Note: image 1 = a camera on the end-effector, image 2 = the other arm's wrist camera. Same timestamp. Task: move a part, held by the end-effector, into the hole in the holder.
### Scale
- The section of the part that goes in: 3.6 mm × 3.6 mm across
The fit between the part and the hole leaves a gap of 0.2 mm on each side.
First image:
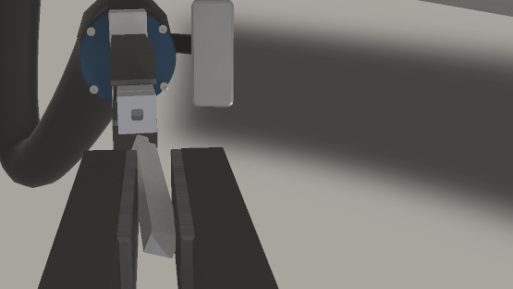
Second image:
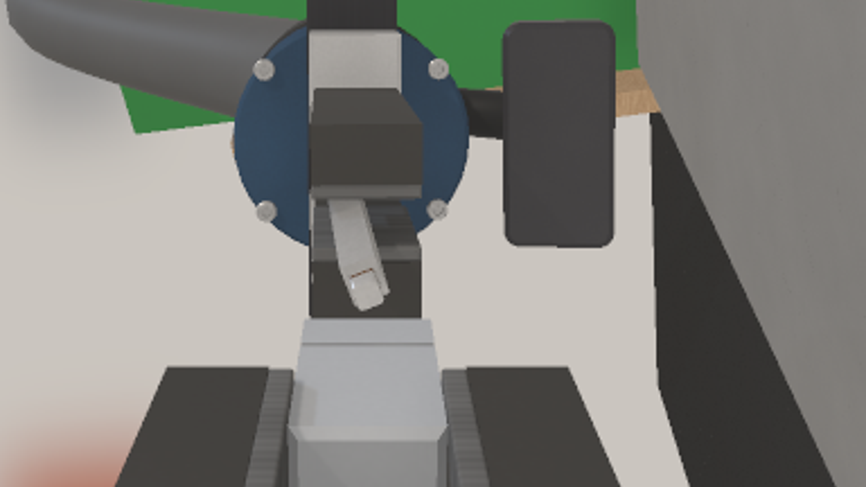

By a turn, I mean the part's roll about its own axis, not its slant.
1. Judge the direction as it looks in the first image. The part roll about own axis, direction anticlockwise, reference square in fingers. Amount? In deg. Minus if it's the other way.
-21
